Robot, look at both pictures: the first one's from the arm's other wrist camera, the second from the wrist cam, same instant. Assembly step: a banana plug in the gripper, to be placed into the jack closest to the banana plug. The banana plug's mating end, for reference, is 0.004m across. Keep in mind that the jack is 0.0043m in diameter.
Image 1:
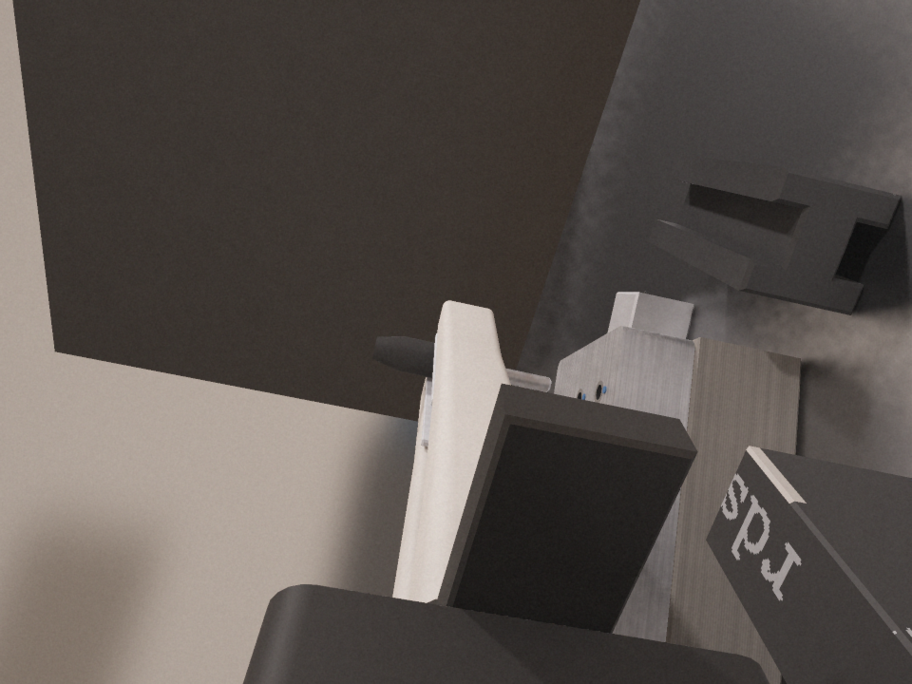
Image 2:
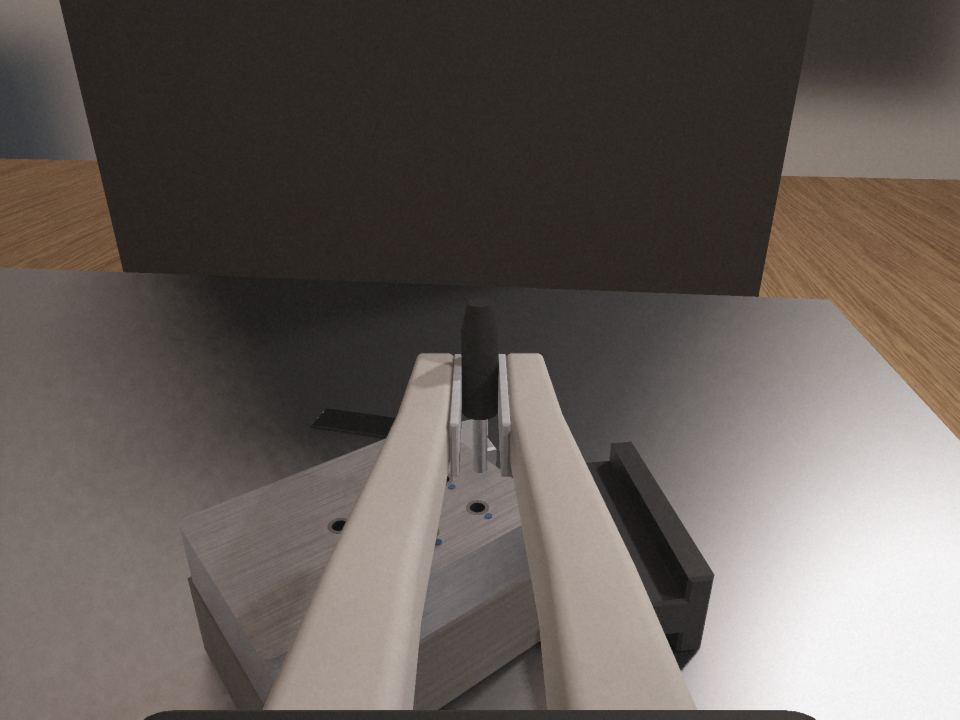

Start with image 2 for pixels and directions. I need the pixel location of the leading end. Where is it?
(480, 470)
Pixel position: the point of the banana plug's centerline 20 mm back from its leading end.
(480, 404)
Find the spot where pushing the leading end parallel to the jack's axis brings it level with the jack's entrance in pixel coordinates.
(480, 514)
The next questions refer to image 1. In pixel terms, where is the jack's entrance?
(598, 392)
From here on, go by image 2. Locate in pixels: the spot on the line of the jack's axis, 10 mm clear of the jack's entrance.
(477, 478)
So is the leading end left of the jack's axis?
No
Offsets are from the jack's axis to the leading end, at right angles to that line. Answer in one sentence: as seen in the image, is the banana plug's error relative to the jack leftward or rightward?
Its error is rightward.
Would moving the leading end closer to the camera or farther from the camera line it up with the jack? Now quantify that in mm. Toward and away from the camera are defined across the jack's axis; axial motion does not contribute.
3.1 mm farther
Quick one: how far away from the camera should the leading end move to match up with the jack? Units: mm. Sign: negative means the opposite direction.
3.1
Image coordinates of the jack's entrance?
(477, 507)
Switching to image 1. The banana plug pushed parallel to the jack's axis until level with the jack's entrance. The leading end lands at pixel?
(601, 395)
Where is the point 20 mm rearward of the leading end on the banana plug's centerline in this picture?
(476, 369)
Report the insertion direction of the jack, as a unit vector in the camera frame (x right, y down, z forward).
[0.97, 0.20, 0.10]
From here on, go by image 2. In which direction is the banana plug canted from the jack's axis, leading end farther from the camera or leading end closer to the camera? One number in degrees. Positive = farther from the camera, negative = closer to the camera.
-2
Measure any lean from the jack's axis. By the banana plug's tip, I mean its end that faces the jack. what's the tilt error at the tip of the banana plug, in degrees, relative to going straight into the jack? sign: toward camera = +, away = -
+2°
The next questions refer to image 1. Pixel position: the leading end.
(549, 385)
